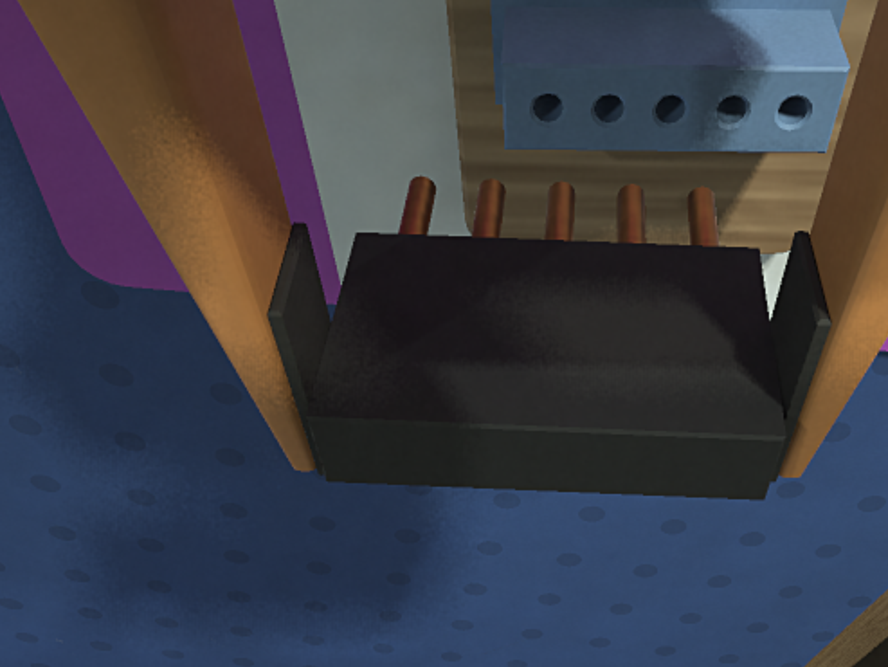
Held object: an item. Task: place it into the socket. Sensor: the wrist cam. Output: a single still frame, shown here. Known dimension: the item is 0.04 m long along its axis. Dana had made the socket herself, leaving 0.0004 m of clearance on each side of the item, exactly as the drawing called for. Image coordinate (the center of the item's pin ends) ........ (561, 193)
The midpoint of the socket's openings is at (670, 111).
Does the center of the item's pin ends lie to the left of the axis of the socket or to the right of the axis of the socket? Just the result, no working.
Left
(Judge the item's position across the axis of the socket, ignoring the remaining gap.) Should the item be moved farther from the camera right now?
Yes
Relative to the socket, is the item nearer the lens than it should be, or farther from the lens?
Nearer
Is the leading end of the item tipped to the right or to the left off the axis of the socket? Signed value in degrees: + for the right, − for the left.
2.0
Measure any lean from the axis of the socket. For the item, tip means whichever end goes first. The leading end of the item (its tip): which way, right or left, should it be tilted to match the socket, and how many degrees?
Left, 2.0°
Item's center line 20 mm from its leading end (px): (554, 311)
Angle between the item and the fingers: 90.0 degrees
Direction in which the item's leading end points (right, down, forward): [0.04, -0.81, 0.58]
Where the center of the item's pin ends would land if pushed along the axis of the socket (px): (561, 95)
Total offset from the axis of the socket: 14 mm
